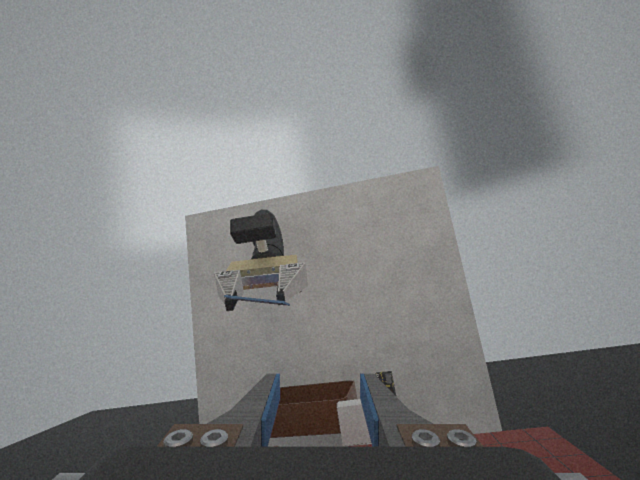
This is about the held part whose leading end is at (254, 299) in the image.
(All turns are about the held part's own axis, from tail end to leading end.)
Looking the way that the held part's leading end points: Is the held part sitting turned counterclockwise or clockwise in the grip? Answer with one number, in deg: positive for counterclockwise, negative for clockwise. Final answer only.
+12
